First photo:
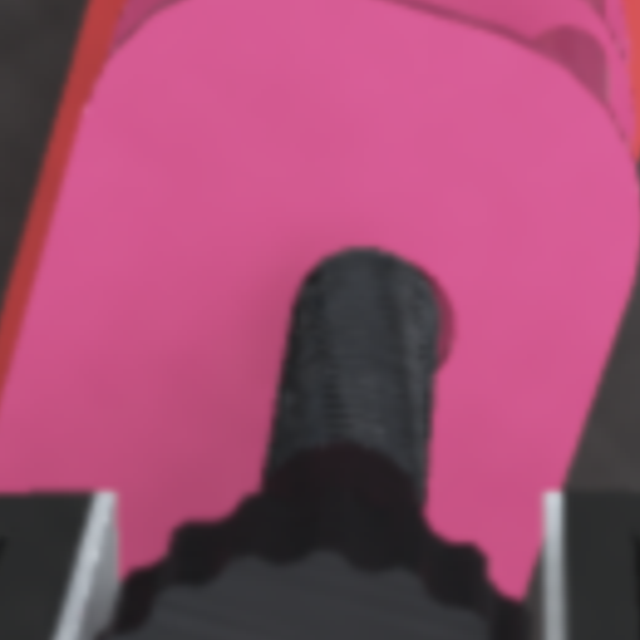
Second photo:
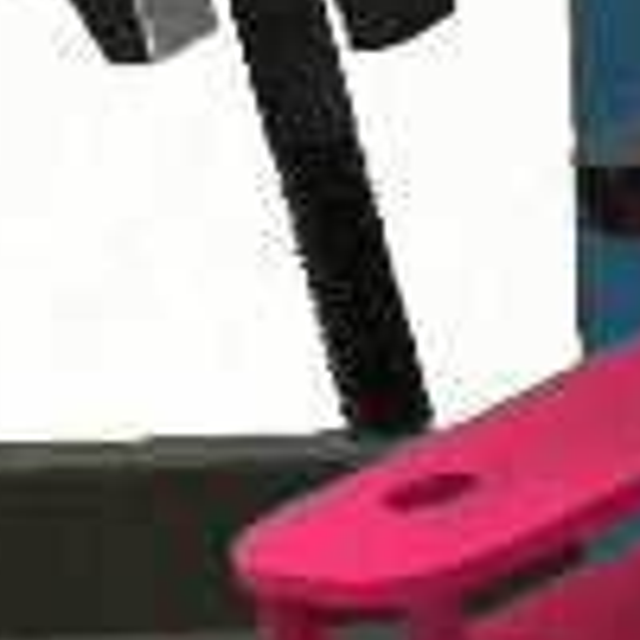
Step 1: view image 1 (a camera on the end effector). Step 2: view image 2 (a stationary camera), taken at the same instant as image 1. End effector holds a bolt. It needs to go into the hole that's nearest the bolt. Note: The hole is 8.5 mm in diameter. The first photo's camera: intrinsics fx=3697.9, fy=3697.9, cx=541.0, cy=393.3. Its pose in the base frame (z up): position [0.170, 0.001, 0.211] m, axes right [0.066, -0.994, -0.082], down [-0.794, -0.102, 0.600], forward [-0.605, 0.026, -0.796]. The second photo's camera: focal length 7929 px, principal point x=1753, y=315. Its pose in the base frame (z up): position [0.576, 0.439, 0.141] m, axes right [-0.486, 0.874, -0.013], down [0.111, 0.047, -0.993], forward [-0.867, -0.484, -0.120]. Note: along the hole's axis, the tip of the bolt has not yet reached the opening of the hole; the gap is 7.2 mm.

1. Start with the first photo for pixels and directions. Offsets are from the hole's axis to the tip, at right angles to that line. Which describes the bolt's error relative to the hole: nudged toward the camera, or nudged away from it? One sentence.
It's nudged toward the camera.
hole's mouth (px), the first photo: x=379, y=326
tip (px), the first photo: x=366, y=313
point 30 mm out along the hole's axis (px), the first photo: x=353, y=553
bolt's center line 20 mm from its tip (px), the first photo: x=347, y=462
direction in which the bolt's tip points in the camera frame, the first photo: [0.00, -0.38, 0.93]
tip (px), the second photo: x=391, y=428
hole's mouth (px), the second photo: x=430, y=491
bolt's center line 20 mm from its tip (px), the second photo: x=331, y=206
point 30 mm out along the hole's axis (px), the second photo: x=342, y=160
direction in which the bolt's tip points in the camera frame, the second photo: [0.19, 0.93, 0.31]
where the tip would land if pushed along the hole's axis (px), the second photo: x=412, y=507
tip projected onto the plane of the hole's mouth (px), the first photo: x=371, y=266
